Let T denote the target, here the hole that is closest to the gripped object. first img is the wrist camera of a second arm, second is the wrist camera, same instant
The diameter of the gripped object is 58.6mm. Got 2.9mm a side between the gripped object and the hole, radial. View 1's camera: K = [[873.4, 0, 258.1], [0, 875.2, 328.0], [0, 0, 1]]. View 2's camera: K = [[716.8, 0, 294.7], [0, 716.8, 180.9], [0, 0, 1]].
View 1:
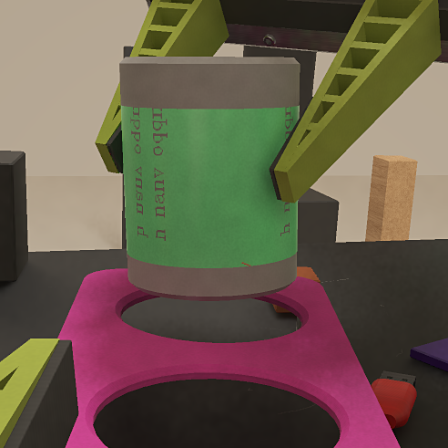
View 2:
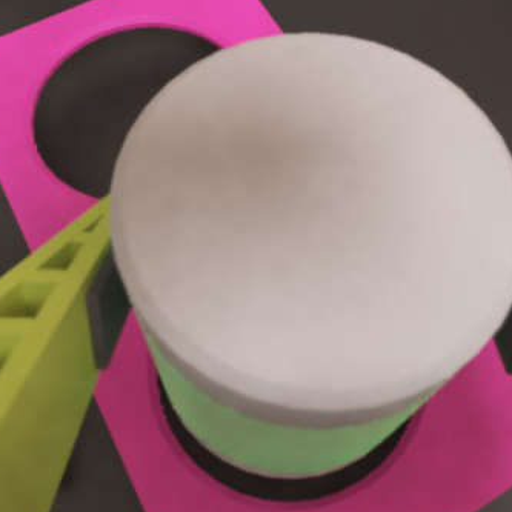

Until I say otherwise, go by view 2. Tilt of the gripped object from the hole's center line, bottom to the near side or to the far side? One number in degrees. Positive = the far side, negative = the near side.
1
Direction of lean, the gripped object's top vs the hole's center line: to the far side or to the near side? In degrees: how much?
near side, 1 degree
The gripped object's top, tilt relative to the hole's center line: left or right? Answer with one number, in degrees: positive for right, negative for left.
4
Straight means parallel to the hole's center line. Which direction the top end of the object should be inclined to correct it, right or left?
It should be inclined to the left.
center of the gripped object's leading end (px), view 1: (212, 280)
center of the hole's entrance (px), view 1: (212, 309)
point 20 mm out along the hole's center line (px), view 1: (214, 254)
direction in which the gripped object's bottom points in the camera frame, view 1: [0.00, 0.96, 0.29]
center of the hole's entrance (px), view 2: (288, 356)
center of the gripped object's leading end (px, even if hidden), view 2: (289, 341)
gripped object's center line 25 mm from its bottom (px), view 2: (297, 306)
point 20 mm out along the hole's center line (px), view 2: (288, 330)
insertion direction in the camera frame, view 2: [0.00, 0.49, 0.87]
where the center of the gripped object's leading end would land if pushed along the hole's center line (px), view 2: (289, 354)
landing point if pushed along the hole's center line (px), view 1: (211, 309)
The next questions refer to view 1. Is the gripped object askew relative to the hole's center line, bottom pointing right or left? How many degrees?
right, 3 degrees
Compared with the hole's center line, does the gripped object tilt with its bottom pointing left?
no
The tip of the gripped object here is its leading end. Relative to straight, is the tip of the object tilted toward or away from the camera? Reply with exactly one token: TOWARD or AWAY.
TOWARD
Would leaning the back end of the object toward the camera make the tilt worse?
No
